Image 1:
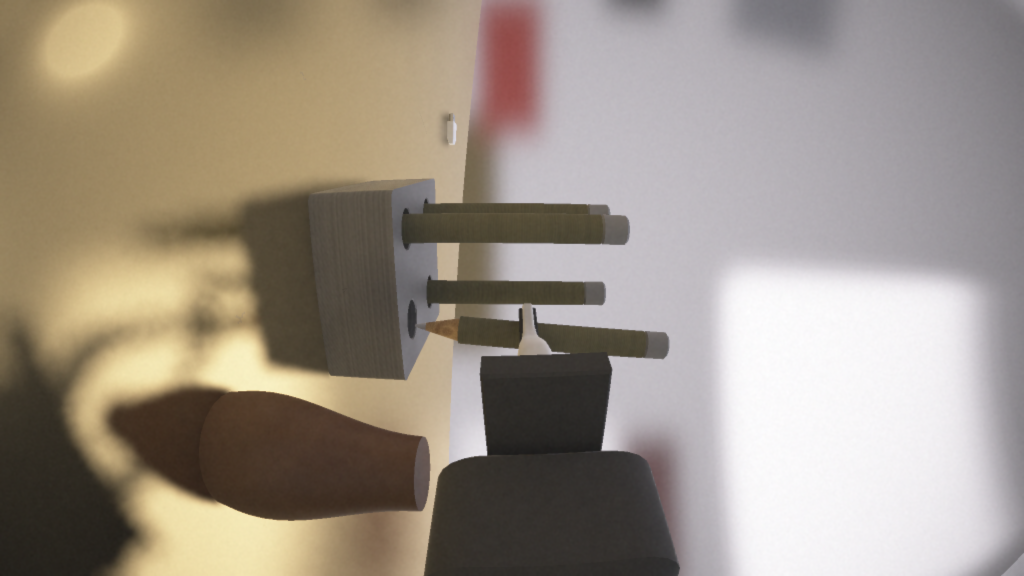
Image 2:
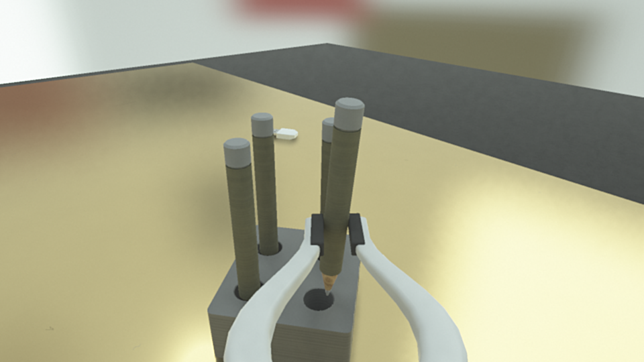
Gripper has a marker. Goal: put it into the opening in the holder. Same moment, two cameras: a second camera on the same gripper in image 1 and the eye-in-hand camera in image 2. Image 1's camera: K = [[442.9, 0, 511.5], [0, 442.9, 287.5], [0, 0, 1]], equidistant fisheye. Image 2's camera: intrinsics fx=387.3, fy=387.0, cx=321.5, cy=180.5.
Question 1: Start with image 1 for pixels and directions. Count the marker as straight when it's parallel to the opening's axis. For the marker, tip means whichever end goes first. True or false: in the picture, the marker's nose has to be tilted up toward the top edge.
False

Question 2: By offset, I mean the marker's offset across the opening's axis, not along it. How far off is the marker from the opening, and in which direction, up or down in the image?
3 mm down

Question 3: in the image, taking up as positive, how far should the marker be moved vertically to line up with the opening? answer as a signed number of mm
+3 mm

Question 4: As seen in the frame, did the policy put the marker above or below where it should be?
Below

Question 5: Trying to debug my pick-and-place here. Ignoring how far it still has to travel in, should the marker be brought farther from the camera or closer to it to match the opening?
Closer
